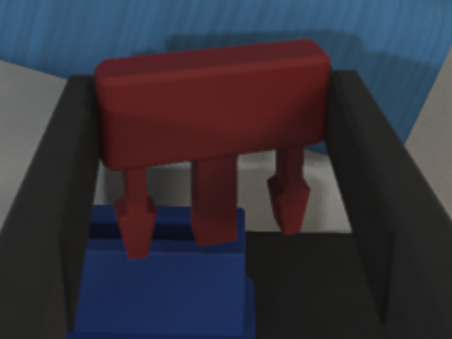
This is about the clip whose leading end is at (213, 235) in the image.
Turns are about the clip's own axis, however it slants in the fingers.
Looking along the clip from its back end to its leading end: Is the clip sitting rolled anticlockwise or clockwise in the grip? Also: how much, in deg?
Anticlockwise, 12 degrees

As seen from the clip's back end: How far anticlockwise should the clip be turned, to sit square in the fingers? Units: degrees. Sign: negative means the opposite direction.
-12

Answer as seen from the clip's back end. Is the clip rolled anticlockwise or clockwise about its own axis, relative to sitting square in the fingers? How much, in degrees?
Anticlockwise, 12 degrees
